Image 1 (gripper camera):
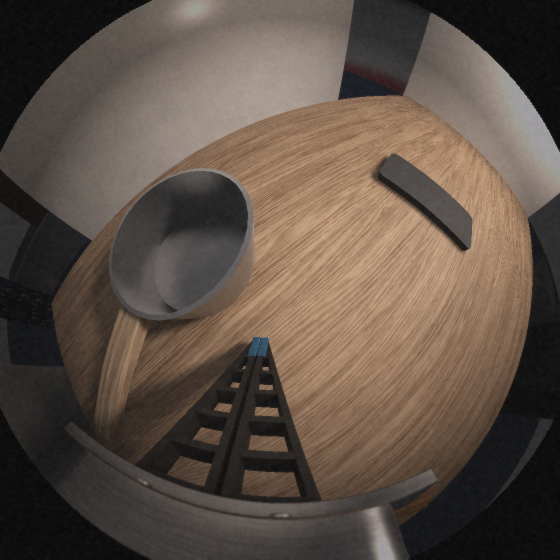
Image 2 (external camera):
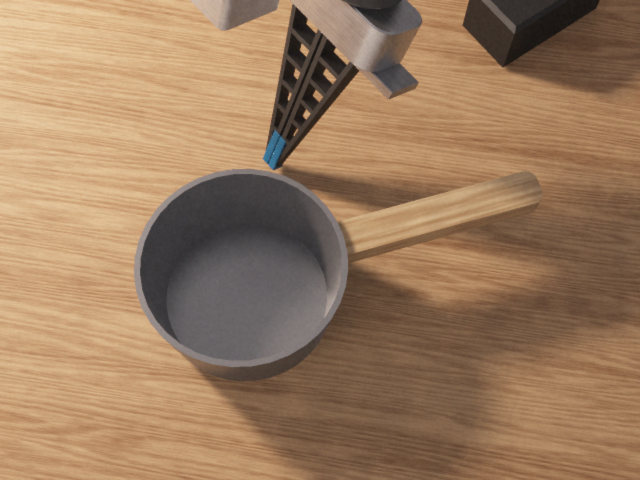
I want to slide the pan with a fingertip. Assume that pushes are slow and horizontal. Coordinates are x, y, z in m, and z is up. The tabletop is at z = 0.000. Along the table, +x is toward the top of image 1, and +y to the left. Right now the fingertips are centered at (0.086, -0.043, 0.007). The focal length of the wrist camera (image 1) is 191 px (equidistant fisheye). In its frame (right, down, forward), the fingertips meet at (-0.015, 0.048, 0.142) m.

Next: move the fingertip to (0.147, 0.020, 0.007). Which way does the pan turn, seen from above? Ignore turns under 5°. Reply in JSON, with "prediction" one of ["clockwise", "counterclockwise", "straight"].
{"prediction": "straight"}

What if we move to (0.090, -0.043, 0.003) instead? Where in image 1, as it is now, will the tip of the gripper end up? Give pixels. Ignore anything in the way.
(261, 336)

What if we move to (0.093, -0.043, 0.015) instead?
(259, 332)

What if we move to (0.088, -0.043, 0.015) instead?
(259, 338)

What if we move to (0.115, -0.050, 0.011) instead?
(270, 303)

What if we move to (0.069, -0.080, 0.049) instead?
(319, 371)

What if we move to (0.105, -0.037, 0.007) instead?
(254, 317)
